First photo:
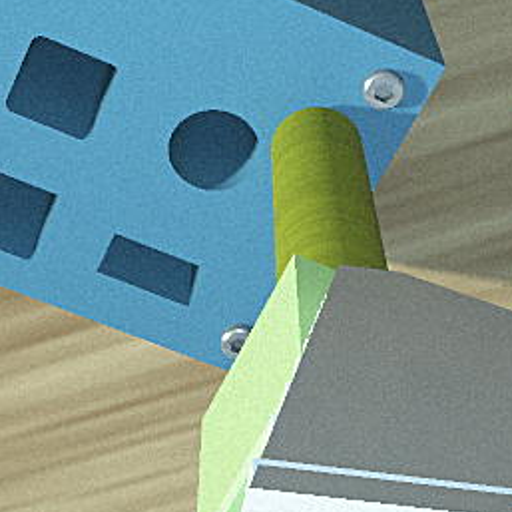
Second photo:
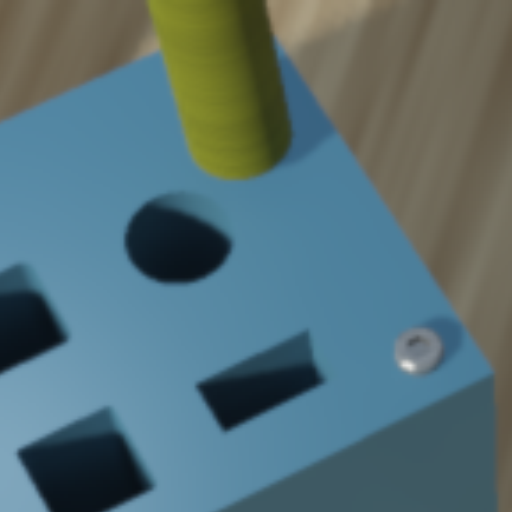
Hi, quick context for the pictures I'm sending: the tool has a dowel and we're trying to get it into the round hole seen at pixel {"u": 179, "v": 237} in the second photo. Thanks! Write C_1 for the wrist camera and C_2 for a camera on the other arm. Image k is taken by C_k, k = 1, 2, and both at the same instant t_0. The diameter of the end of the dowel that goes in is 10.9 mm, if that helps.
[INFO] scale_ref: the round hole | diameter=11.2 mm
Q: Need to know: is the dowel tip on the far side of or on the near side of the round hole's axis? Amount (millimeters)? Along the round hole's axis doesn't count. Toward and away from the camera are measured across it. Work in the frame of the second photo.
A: 9.1 mm to the far side

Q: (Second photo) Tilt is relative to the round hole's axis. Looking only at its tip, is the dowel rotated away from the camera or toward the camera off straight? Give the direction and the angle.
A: Toward the camera, 2°

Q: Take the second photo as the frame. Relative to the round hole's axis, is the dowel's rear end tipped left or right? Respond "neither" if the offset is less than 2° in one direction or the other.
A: neither

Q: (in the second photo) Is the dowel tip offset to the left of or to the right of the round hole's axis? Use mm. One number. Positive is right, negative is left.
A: 8.4

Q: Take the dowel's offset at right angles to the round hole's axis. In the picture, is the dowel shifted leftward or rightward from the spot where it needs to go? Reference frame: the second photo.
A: It's shifted rightward.
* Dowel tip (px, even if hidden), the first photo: (315, 143)
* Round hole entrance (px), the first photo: (214, 150)
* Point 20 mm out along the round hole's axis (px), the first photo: (207, 243)
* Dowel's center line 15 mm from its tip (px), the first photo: (323, 204)
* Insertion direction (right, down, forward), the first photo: [0.01, -0.40, 0.92]
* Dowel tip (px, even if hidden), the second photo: (242, 145)
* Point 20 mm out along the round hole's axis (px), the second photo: (145, 110)
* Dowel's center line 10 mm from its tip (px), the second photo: (226, 79)
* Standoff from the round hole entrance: 0.5 mm
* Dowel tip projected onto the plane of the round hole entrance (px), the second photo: (242, 148)
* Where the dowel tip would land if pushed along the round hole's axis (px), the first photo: (315, 141)
